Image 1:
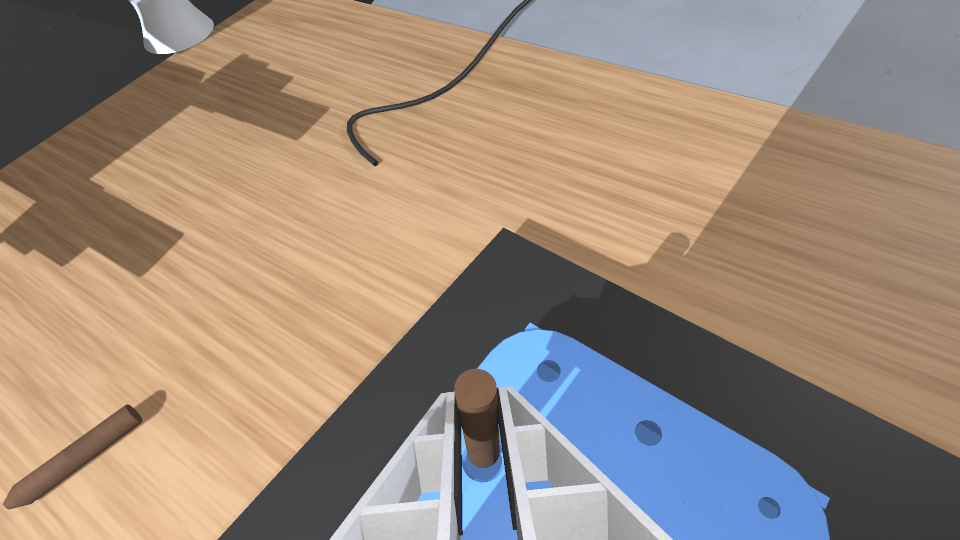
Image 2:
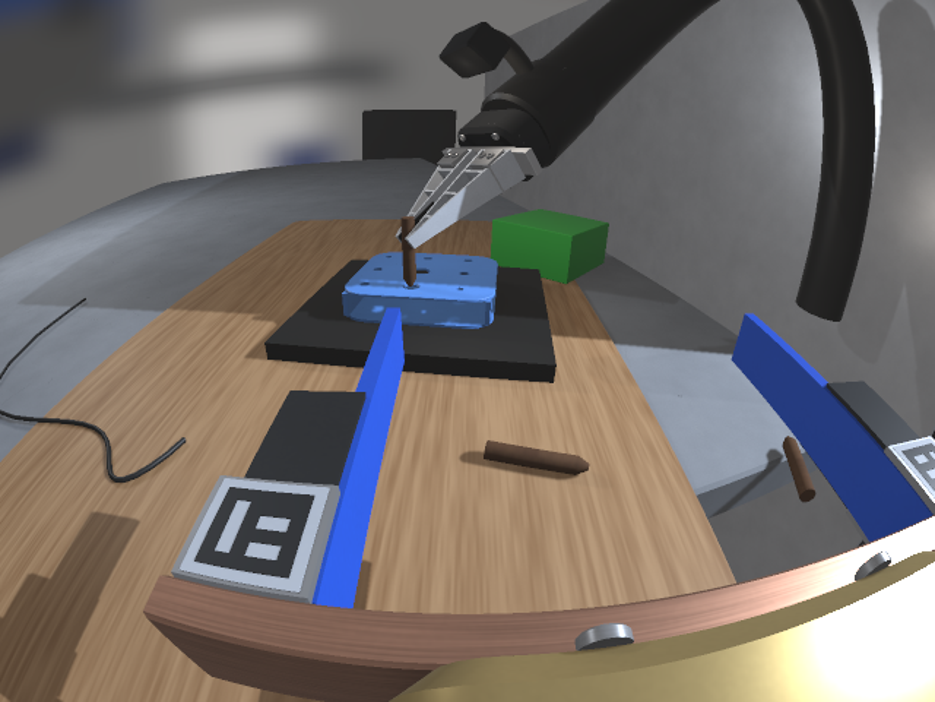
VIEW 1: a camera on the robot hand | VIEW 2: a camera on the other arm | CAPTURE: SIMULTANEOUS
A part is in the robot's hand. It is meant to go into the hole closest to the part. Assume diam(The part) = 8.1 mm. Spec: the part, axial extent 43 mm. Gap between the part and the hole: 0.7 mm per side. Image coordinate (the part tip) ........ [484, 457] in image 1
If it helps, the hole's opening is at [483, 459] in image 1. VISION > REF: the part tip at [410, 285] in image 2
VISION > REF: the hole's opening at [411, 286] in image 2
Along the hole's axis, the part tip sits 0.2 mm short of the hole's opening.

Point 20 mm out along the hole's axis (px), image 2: [410, 255]
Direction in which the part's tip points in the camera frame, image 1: [0.05, 0.59, 0.81]
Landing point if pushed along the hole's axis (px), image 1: [484, 457]
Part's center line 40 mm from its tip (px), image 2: [407, 222]

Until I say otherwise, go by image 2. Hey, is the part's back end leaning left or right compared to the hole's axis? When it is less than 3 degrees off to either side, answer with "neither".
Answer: neither

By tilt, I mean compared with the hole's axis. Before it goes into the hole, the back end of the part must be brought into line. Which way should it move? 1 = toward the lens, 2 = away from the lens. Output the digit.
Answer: 1

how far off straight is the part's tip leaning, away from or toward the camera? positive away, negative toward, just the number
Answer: -3.2°
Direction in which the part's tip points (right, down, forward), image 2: [0.00, 0.90, 0.43]
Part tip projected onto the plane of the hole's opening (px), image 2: [410, 286]
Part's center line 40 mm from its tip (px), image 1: [476, 394]
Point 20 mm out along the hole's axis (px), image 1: [474, 433]
